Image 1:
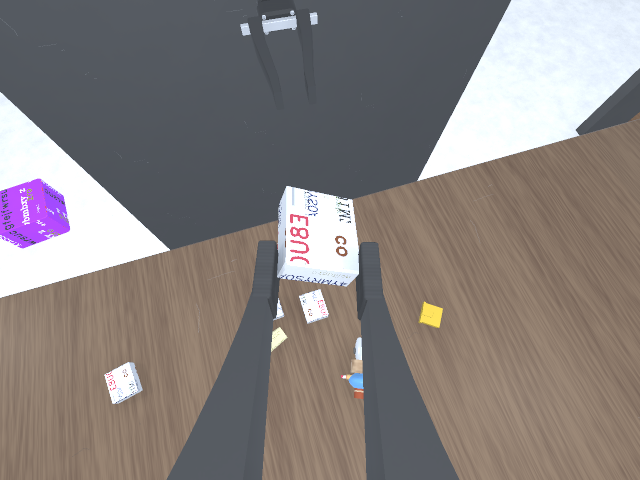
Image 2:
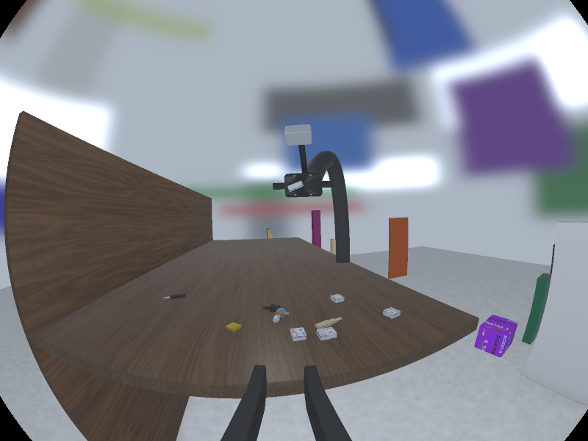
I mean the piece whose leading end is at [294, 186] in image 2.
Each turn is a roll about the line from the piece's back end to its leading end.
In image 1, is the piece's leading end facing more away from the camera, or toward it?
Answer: away
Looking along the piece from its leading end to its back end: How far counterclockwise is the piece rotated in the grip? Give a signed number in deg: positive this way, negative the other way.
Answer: 19
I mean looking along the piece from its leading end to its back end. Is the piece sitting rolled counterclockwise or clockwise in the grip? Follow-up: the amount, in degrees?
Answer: counterclockwise, 19°
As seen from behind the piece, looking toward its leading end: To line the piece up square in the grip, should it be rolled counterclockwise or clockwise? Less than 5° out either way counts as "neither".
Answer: counterclockwise
